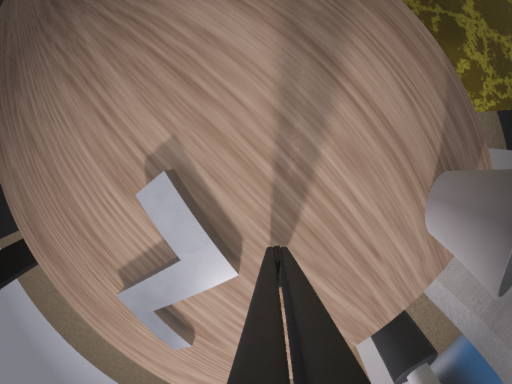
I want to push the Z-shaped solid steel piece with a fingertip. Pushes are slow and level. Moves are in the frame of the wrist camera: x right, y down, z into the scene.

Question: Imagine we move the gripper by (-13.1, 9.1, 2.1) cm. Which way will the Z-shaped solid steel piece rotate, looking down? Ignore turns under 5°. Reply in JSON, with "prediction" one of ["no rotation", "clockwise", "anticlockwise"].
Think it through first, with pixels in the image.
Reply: The push goes from (276, 258) to (135, 326).
In the image, it goes mostly left.
The center of mass is at (168, 284).
The push's line passes below the center of mass.
Pushing left, below the center of mass, turns it clockwise.
Answer: {"prediction": "clockwise"}

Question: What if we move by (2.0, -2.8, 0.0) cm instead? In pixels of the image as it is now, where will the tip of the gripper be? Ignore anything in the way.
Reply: (309, 213)
